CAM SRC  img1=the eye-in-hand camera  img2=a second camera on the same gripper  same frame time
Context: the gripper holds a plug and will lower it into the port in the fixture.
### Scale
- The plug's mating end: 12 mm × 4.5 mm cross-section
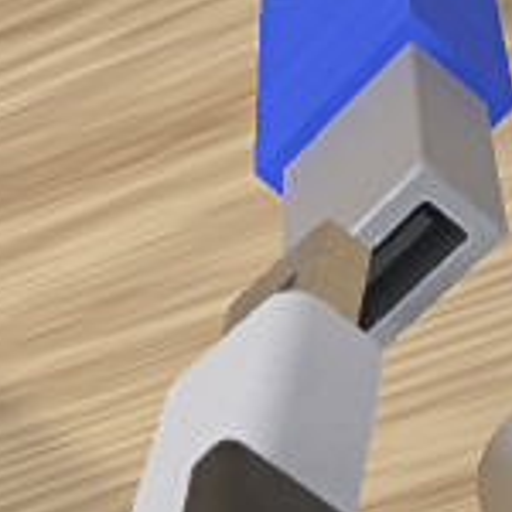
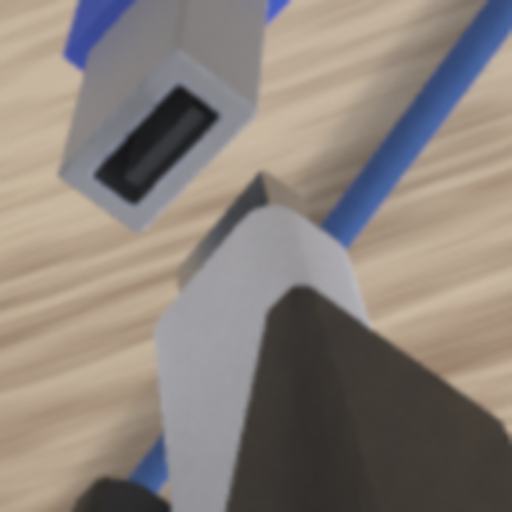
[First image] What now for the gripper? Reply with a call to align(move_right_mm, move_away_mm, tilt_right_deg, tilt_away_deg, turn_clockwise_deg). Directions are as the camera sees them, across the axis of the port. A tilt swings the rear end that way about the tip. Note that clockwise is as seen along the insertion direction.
align(7.3, 4.2, 9, -6, 1)
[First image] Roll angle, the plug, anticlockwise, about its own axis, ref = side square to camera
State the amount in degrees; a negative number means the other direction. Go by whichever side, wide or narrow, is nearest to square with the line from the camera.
-29
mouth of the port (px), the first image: (393, 268)
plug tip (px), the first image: (299, 278)
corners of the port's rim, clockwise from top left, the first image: (317, 301), (425, 197), (471, 235), (363, 336)
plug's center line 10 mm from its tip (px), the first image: (279, 359)
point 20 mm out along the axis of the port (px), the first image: (403, 404)
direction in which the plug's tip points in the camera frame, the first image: [0.17, -0.66, 0.73]
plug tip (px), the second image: (238, 233)
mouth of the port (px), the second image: (156, 145)
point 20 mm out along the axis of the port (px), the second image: (133, 271)
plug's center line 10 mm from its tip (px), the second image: (248, 286)
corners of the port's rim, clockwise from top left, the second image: (178, 81), (223, 115), (134, 207), (89, 175)
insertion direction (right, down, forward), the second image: [0.03, -0.57, 0.82]
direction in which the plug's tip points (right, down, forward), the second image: [-0.11, -0.46, 0.88]
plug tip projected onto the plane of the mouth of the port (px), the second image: (243, 183)
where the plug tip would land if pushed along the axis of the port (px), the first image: (299, 226)
